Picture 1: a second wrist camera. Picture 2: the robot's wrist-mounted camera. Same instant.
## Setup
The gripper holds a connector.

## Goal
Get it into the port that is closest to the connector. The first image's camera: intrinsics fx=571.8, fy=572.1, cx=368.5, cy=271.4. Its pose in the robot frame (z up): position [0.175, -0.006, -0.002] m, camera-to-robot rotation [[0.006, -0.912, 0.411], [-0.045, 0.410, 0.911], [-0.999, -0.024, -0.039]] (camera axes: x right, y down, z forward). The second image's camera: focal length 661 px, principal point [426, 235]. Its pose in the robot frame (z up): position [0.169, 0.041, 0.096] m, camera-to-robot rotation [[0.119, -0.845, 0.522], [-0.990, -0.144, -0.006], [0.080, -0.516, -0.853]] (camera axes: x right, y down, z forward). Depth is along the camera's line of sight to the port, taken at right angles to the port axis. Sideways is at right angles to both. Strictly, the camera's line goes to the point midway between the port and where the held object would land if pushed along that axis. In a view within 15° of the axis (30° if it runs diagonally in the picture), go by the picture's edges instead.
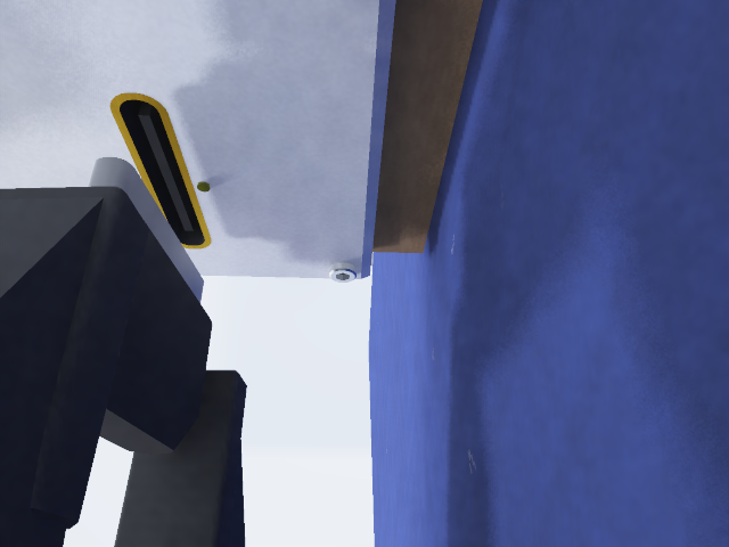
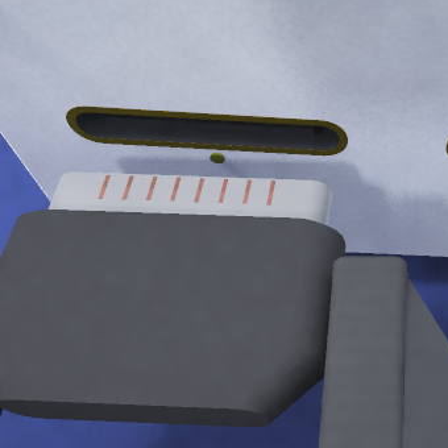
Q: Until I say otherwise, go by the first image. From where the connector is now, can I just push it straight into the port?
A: No. Turn the connector 5° clockwise, as seen from its rear end. Then guide it straight in.
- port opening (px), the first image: [168, 184]
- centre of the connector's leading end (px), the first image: [158, 231]
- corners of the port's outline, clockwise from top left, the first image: [114, 100], [155, 101], [207, 245], [177, 244]
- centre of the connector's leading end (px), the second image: [197, 186]
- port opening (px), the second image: [210, 131]
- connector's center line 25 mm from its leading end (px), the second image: [145, 377]
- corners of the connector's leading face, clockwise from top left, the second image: [57, 170], [327, 179], [331, 202], [75, 193]
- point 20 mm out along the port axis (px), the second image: [179, 264]
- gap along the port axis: 9 mm
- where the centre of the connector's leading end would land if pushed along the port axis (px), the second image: [210, 132]
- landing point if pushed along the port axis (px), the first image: [169, 184]
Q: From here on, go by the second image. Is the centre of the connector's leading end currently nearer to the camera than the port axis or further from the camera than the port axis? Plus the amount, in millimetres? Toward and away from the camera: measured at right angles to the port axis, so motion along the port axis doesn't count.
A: 0 mm
